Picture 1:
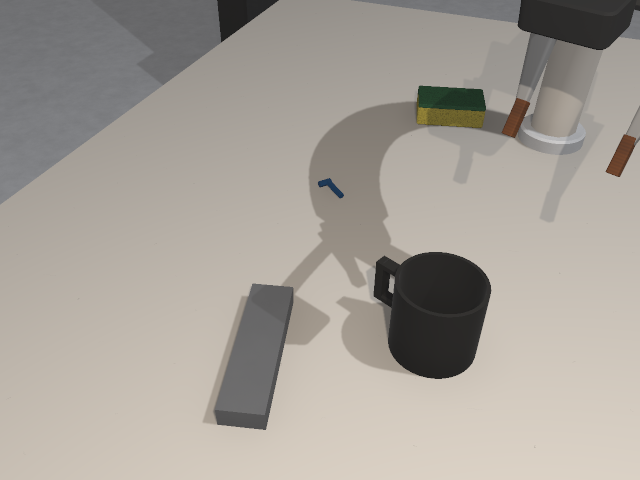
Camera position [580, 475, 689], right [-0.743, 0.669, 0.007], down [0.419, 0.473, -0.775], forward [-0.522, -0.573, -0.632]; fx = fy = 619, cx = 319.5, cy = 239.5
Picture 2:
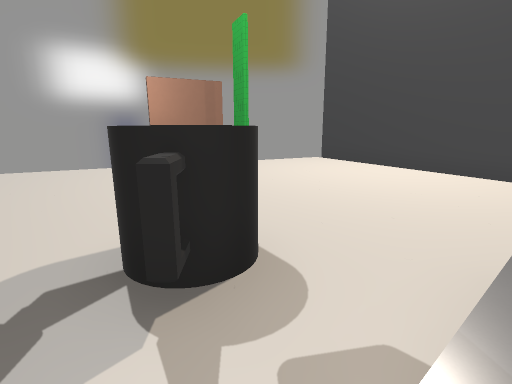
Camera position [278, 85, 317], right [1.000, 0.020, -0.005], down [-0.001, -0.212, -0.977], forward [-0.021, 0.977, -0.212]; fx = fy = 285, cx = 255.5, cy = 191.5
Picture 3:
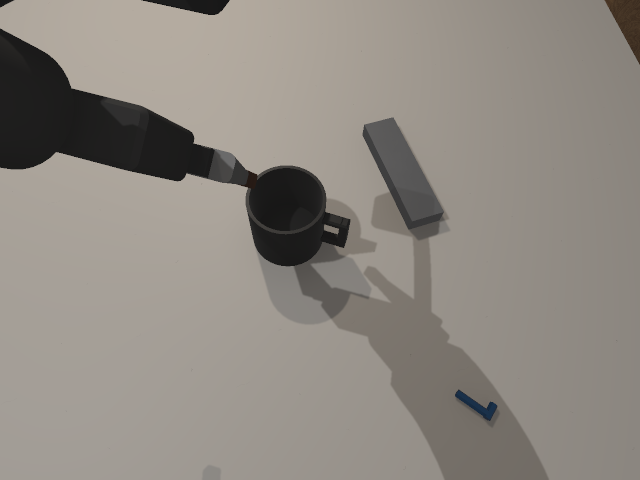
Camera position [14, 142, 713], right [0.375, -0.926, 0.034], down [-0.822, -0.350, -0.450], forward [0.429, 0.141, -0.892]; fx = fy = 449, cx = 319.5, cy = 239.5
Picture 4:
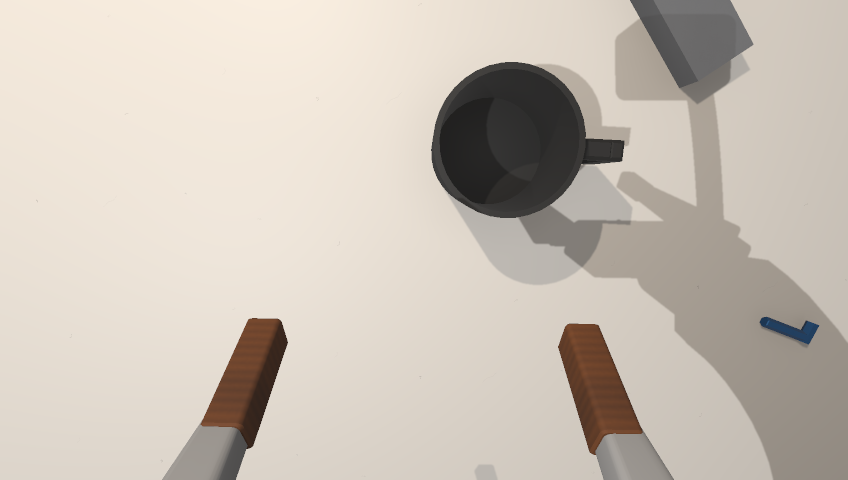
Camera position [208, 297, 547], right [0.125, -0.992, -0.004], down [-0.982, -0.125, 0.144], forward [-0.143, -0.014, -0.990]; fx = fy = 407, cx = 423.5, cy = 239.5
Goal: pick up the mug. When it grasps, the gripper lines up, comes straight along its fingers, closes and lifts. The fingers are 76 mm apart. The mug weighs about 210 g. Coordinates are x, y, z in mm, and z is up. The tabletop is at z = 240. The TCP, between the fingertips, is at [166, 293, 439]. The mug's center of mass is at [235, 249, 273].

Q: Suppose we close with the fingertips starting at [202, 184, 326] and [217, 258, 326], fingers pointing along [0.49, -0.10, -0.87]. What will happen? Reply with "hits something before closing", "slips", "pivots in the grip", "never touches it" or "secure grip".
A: never touches it
